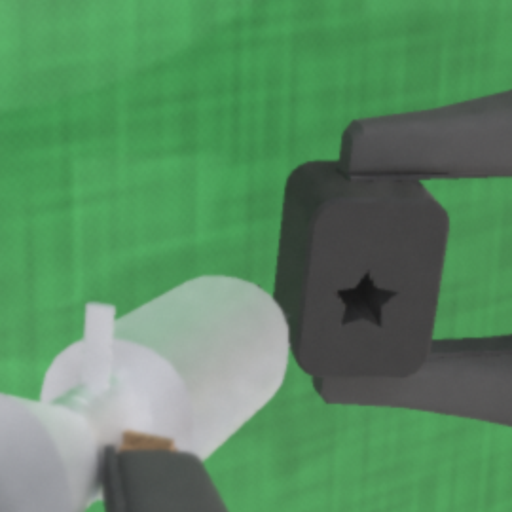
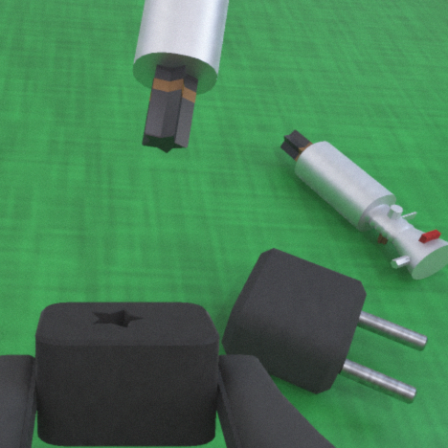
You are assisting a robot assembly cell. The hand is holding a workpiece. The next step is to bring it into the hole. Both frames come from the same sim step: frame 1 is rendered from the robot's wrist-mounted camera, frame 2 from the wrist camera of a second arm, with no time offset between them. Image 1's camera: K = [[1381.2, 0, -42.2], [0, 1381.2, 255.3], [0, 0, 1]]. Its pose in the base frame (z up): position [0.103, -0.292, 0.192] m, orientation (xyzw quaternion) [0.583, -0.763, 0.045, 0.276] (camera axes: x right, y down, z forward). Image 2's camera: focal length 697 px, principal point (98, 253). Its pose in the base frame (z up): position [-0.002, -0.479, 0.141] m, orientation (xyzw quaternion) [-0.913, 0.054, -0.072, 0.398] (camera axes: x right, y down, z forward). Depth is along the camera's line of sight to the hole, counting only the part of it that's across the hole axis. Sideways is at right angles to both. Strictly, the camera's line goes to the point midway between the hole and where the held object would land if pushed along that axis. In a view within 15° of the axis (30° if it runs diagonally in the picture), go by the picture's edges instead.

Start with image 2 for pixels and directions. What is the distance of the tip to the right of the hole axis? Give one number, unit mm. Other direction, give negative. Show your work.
Tip at (162, 143), hole at (116, 317)
Gap along the axis ≈ 24.7 mm
Pushed straight in, it lands at (160, 282)
Its miss has a component of 43.0 px to the right
Scale that way ≈ 6.02 px/mm
Offset = 43.0 / 6.02 = 7.1 mm
Answer: 7.1
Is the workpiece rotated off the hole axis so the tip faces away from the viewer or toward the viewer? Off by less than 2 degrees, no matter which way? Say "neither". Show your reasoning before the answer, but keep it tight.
If it were straight, the workpiece would be seen about 86° from end-on
It's seen about 114° from end-on
Its back end leans 114 - 86 = 28° away from the viewer, so its tip points toward the viewer
Answer: toward
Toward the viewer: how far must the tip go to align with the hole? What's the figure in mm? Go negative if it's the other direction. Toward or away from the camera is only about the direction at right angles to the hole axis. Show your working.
Image 2: tip at (162, 143), hole at (116, 317)
Image 1: tip at (256, 319), hole at (364, 301)
Let g be the gap along the axis, d the offset away from image 2's camera, and s the offset to the right in image 2
s ≈ 7.1 mm
In image 2 it looks 29.9 mm out along the axis: 0.95 g + 0.32 d - 0.01 s = 29.9
In image 1 it looks -11.4 mm across the axis (right is positive): -0.78 d + 0.63 s = -11.4
Solving: g = 24.7 mm, d = 20.4 mm
Answer: 20.4
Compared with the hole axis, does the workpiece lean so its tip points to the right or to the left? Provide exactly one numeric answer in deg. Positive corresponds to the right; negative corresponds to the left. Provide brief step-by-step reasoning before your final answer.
Tip at (162, 143)
20 mm back along its center line: (180, 41)
If it were straight, that would be at (165, 21)
The difference has a component of 17.1 px to the right
At about 5.83 px/mm, that's 17.1 / 5.83 = 2.9 mm
Its back end leans asin(2.9 / 20) = 8° that way, so its tip points to the left
Answer: -8
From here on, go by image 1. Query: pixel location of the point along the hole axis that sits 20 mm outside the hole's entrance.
(407, 368)
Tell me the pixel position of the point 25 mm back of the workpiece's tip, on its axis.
(187, 369)
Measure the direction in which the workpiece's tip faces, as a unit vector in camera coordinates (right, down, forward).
[0.47, -0.16, 0.87]
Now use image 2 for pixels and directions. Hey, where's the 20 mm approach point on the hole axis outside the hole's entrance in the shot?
(116, 187)
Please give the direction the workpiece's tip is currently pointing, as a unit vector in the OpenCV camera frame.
[-0.18, 0.95, -0.24]
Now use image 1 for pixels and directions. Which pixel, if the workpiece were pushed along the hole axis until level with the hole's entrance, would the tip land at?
(221, 241)
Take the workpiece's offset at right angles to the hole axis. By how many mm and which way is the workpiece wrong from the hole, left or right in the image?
12.7 mm left
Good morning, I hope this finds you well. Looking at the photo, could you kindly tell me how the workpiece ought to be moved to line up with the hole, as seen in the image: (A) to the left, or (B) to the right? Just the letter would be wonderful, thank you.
B
